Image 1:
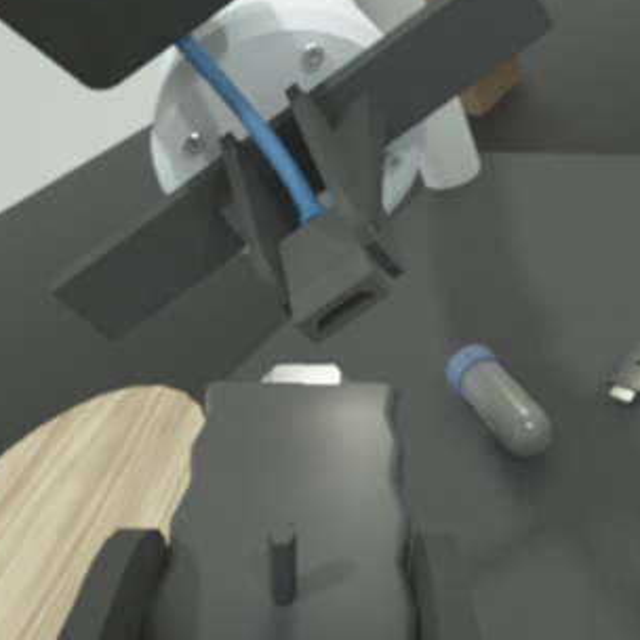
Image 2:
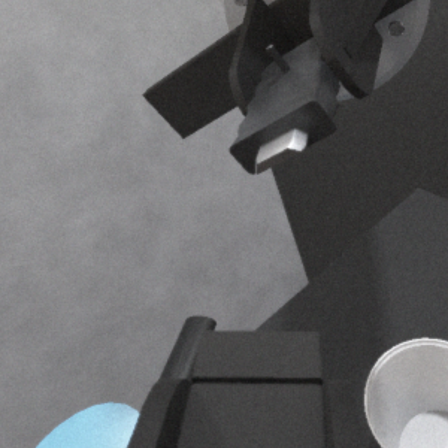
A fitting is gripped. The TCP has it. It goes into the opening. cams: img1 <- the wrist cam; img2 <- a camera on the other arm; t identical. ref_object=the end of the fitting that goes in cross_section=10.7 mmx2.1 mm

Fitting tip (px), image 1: [306, 372]
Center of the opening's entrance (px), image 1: [343, 309]
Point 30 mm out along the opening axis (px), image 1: [392, 472]
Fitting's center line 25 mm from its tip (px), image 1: [287, 590]
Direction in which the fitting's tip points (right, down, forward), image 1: [-0.01, -0.38, 0.93]
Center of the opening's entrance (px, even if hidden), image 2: [261, 347]
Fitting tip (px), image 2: [275, 159]
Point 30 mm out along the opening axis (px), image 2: [272, 214]
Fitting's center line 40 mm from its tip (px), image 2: [303, 59]
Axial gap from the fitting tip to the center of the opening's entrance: 24.2 mm
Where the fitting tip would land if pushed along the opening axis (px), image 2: [267, 254]
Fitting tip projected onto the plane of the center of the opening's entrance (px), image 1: [282, 253]
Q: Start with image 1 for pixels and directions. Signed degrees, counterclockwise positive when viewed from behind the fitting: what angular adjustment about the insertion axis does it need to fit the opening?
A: +36
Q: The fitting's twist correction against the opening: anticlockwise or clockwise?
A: The twist correction is anticlockwise.
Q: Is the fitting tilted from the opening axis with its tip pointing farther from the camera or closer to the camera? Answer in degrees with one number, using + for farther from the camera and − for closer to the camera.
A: 6
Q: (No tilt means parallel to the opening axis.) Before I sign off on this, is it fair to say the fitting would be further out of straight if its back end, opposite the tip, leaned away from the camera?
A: No
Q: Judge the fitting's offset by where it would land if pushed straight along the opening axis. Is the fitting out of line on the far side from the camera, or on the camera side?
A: On the camera side, 13.0 mm.
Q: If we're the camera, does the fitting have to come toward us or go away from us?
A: away from us
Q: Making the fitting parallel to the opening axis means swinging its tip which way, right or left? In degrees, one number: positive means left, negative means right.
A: 10
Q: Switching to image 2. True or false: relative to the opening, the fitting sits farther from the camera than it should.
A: False
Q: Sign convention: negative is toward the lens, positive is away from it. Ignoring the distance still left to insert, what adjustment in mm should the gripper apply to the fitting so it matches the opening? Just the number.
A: 14.6
